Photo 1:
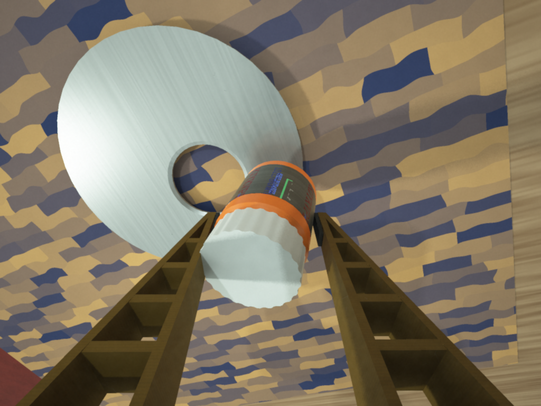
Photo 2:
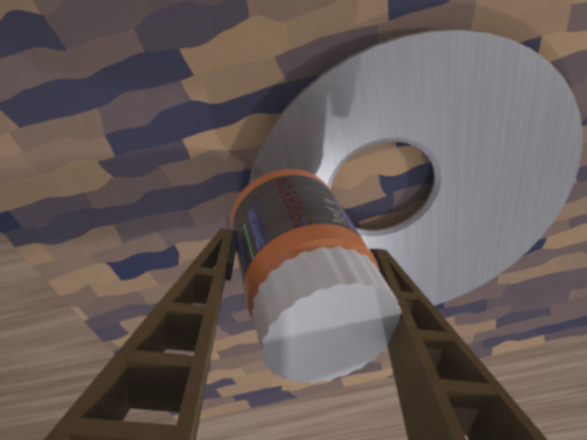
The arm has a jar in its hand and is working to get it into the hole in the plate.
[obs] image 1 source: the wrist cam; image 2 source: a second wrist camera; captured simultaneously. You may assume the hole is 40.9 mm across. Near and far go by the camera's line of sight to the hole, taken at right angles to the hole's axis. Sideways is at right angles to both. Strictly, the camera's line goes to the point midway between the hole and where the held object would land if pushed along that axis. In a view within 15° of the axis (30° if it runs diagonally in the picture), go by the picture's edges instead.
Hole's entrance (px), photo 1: (208,181)
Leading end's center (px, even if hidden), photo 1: (279,193)
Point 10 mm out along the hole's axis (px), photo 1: (202,189)
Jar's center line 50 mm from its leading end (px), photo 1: (249,269)
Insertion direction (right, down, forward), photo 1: [0.07, -0.46, 0.89]
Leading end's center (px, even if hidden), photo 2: (282,213)
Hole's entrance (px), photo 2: (383,191)
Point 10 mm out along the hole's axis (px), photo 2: (390,206)
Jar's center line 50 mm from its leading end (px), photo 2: (331,332)
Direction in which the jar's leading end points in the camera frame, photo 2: [-0.24, -0.54, 0.81]
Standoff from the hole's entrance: 16.3 mm
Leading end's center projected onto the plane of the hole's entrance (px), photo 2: (279,187)
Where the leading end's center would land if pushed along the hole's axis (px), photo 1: (281,180)
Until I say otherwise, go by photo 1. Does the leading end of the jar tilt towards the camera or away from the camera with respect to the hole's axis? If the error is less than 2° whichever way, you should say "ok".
Towards
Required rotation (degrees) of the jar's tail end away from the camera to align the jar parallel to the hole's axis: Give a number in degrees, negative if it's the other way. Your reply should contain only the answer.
-7
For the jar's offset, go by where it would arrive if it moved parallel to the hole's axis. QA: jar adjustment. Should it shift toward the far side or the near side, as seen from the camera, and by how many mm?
Far side, 17.6 mm
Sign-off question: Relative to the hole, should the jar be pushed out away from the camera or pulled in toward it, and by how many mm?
Out away from the camera, 17.6 mm
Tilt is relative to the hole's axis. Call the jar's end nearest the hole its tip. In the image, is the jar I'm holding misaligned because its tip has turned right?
Yes
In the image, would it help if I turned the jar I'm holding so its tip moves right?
No
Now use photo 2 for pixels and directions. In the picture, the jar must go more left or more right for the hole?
More right
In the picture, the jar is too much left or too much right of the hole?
Too much left
